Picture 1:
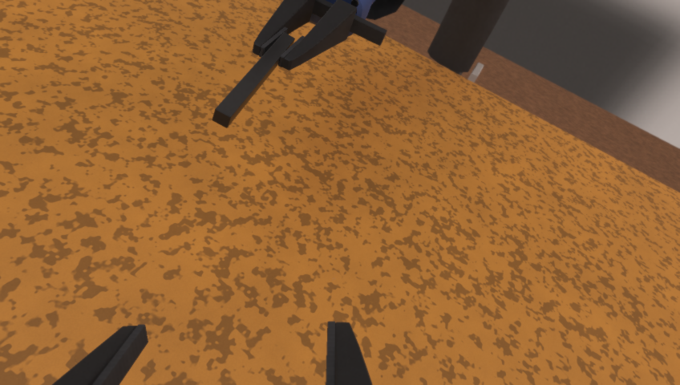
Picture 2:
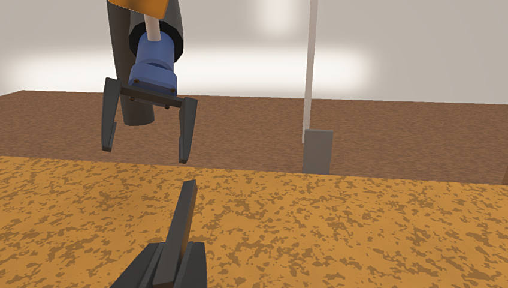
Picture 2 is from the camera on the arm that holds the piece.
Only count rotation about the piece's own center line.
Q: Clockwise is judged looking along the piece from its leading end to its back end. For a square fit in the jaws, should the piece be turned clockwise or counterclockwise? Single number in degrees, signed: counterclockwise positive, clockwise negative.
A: 8

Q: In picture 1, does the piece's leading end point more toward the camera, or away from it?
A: Toward

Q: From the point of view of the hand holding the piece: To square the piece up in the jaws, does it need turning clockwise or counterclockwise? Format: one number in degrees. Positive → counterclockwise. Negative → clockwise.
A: -8

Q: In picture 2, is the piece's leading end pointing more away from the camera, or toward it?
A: Away
